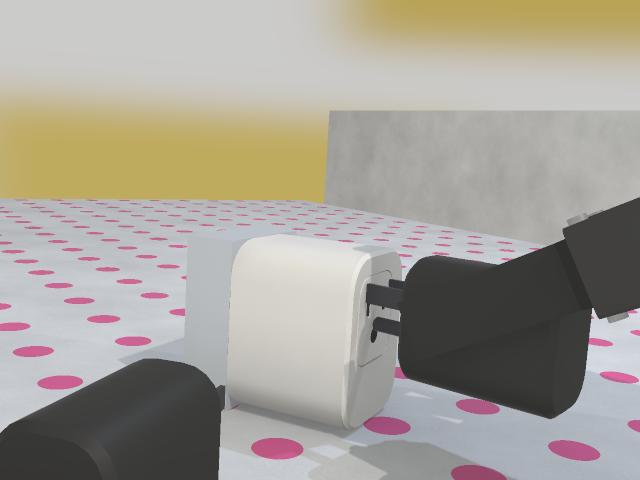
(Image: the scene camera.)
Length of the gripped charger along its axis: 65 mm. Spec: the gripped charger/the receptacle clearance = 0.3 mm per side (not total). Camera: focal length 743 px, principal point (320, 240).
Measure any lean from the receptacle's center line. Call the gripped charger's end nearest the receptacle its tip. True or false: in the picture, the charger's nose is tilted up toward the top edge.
True
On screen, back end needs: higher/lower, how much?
Higher, 3°
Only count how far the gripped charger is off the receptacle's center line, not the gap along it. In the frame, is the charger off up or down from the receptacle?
up
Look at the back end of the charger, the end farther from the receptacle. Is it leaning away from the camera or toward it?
Toward it
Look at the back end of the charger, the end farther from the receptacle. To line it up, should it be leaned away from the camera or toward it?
Away
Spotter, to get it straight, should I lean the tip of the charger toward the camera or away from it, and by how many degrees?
Toward the camera, 11°
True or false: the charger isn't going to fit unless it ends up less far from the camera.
False
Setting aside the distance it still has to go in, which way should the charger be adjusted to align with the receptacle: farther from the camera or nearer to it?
Farther
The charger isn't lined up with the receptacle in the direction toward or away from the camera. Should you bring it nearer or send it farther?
Farther
